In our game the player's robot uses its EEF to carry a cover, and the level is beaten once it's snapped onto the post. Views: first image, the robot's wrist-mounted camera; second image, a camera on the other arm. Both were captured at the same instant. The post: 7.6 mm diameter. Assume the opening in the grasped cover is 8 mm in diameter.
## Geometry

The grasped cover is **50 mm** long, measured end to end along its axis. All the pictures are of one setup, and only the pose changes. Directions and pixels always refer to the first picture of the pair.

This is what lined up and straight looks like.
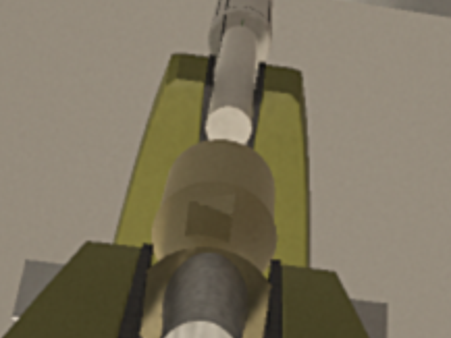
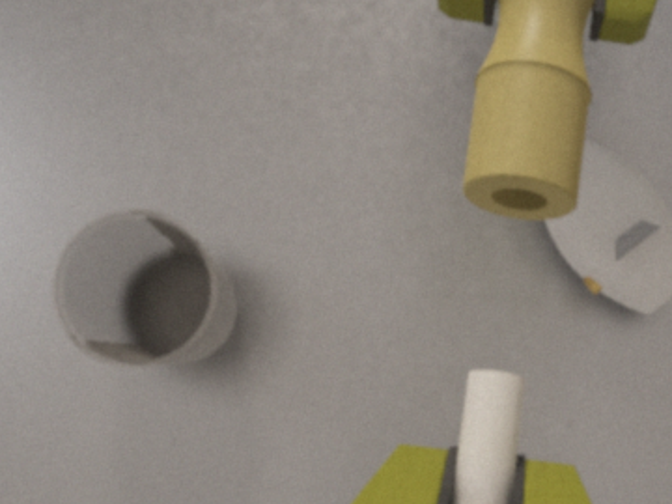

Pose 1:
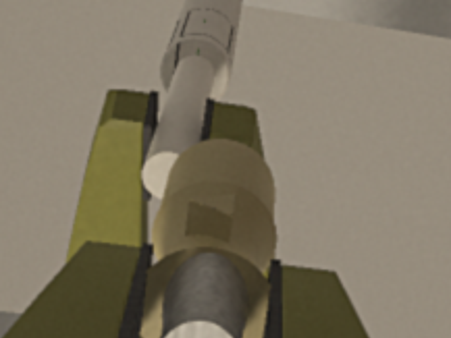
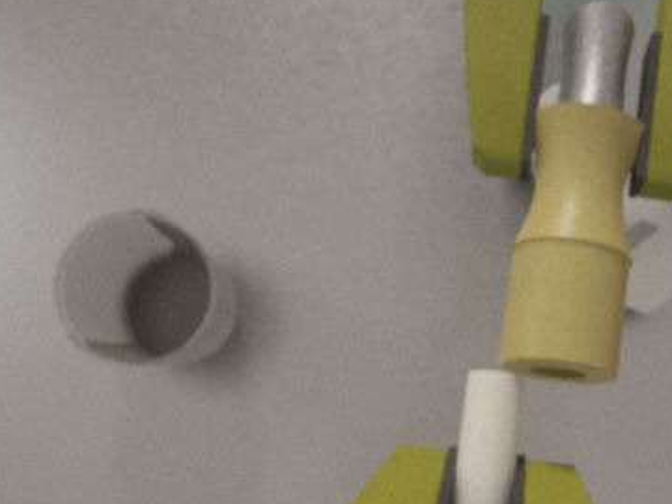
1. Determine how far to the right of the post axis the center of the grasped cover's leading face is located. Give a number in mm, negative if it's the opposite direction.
+8.0

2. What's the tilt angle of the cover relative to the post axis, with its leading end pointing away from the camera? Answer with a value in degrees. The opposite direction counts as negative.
-1
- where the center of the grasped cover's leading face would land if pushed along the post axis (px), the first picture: [221, 184]
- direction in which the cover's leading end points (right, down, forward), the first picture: [-0.01, -0.40, 0.92]

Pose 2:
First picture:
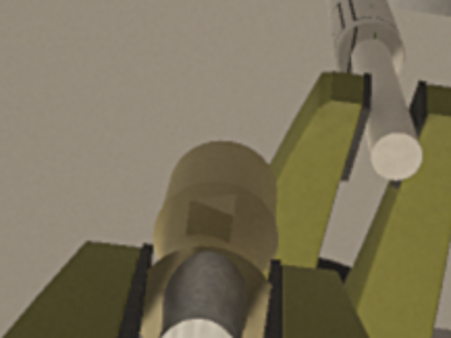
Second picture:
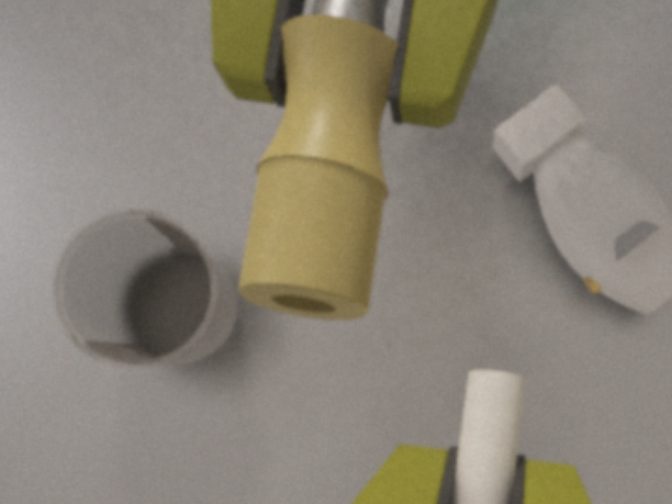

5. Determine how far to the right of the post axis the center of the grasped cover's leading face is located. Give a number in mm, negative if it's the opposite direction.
-26.1

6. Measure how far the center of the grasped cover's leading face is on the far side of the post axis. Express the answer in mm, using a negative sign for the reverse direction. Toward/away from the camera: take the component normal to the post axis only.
+1.7

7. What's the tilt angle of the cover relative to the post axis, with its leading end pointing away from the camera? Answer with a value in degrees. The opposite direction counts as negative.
0
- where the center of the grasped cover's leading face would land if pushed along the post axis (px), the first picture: [225, 177]
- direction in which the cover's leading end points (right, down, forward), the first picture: [0.00, -0.39, 0.92]
